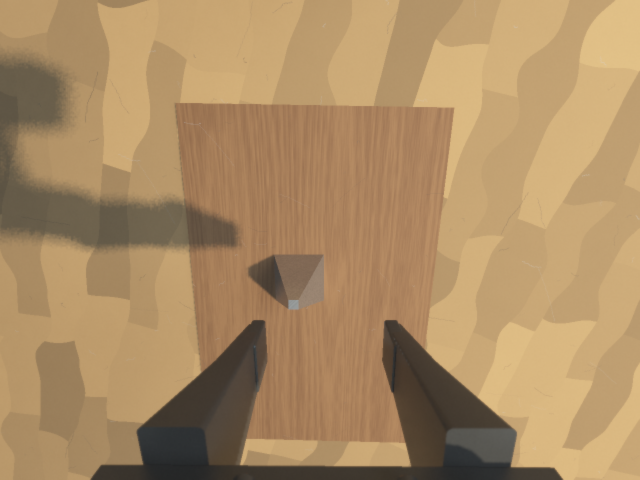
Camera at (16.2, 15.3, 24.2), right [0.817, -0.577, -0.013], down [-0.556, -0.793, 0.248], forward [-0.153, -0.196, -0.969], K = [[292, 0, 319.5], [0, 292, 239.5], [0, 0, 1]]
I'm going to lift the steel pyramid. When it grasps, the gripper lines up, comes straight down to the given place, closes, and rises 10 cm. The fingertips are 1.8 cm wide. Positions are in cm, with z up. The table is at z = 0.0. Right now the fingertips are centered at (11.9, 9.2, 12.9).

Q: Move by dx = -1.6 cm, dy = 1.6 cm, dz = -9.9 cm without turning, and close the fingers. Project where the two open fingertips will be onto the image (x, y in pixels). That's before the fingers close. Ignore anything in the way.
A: (261, 260) and (328, 260)

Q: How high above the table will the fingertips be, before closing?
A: 3.0 cm

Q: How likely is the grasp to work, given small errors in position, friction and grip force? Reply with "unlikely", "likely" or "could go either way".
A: unlikely
